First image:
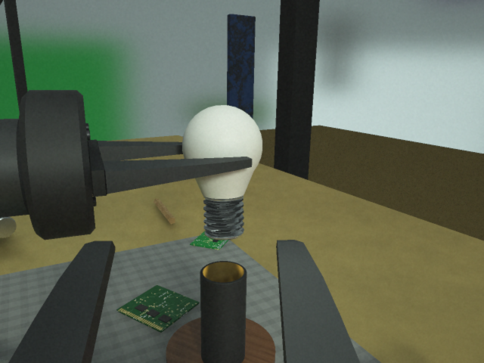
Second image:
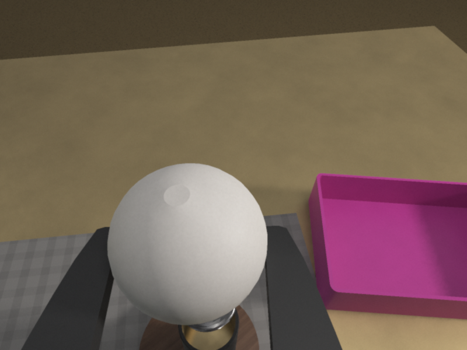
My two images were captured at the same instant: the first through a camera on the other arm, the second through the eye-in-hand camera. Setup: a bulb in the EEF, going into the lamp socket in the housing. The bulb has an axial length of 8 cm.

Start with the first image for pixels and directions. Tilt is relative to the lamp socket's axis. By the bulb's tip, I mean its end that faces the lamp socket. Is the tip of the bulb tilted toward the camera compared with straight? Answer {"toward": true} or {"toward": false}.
{"toward": true}

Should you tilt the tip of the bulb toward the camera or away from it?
away

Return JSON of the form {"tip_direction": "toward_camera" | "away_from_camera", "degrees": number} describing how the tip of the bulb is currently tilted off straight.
{"tip_direction": "toward_camera", "degrees": 4.0}
